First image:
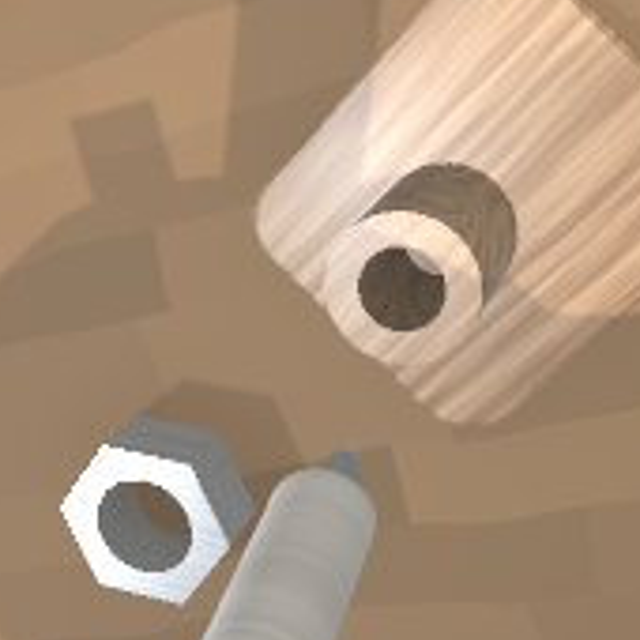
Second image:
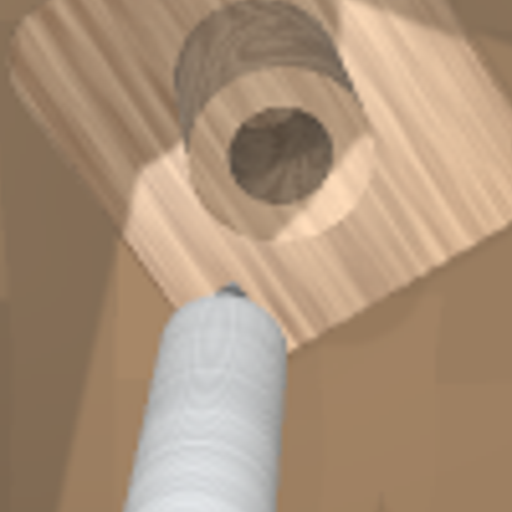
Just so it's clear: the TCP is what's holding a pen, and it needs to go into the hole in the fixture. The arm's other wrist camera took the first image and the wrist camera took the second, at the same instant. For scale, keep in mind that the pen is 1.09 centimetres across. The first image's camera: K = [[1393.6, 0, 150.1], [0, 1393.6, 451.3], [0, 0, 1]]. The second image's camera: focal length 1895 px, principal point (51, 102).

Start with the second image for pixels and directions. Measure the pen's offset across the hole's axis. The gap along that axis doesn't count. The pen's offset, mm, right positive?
-7.6 mm
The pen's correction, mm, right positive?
7.6 mm
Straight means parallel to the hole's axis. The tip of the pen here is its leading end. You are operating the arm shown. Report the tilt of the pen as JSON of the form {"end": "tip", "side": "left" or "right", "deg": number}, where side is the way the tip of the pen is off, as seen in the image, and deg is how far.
{"end": "tip", "side": "right", "deg": 8}
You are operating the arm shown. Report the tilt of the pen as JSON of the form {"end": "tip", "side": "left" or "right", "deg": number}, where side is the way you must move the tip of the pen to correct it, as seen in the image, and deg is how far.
{"end": "tip", "side": "left", "deg": 8}
